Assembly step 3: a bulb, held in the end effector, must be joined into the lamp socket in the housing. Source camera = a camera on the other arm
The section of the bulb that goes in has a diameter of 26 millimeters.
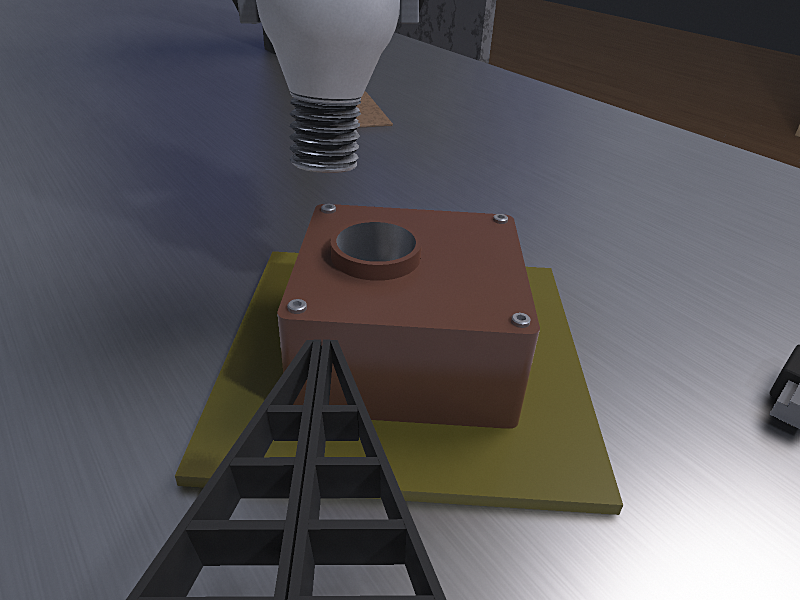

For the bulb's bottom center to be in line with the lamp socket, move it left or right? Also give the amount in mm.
right, 18 mm

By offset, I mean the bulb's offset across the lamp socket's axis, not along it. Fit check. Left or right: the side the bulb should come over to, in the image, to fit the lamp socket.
Right

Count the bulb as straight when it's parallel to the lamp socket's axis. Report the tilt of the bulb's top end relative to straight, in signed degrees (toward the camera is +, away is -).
-7°

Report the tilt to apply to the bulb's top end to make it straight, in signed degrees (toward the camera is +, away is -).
+7°

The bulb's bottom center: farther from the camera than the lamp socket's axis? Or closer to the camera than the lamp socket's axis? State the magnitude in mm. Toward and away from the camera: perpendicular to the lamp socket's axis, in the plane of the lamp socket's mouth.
farther, 39 mm

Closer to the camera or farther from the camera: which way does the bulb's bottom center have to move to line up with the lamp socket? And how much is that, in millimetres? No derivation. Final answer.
closer, 39 mm

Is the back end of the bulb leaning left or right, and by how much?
Right, 3°

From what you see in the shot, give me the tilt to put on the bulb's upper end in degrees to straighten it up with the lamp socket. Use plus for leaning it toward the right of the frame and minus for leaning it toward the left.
-3°
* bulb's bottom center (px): [324, 163]
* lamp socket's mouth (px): [376, 240]
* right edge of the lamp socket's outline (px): [415, 240]
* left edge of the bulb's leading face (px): [292, 161]
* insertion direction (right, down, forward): [-0.04, 0.82, 0.58]
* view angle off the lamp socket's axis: 60°
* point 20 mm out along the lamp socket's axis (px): [377, 185]
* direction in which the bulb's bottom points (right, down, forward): [-0.09, 0.88, 0.47]

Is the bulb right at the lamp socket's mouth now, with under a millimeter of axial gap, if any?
no
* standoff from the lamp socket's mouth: 11 mm
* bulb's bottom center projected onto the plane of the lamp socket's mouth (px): [324, 190]
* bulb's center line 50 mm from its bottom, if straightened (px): [319, 19]
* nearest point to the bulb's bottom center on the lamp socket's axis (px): [377, 212]
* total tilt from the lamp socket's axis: 8°
